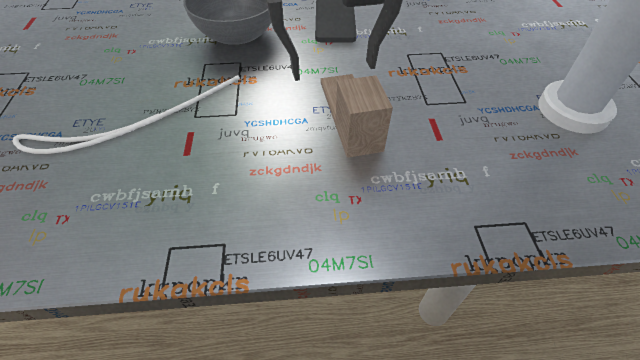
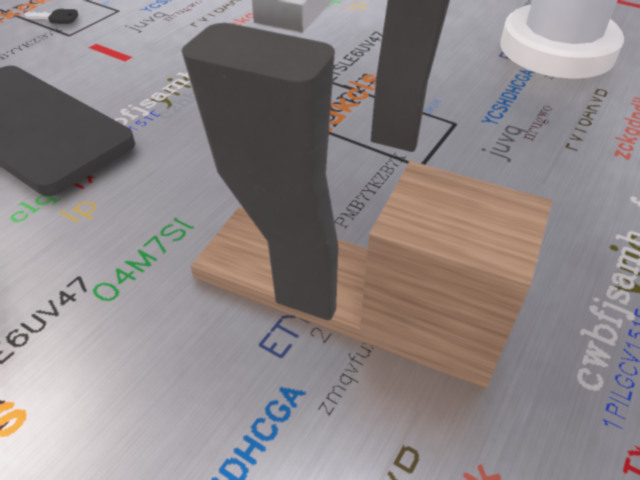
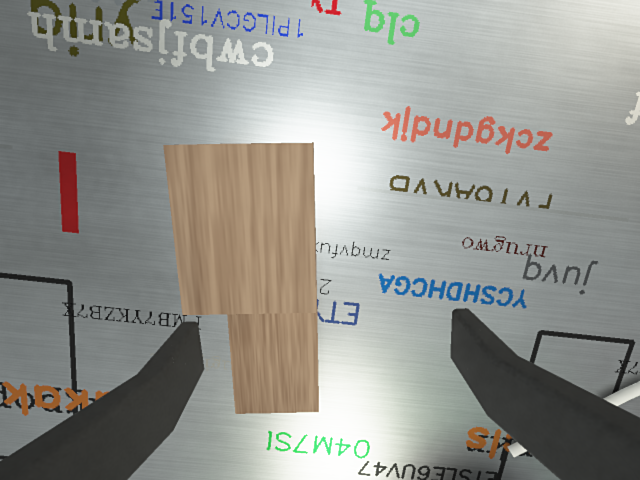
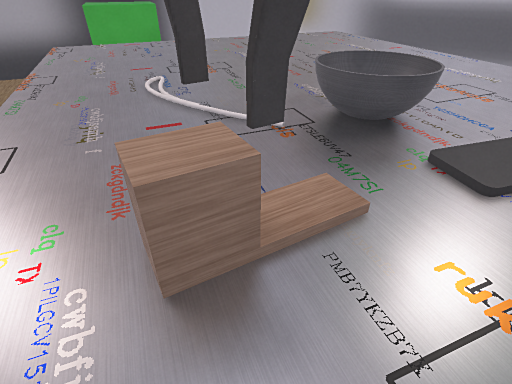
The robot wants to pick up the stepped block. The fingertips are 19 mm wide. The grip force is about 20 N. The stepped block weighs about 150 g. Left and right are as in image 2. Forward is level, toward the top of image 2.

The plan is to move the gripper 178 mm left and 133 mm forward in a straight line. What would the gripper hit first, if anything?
Nothing
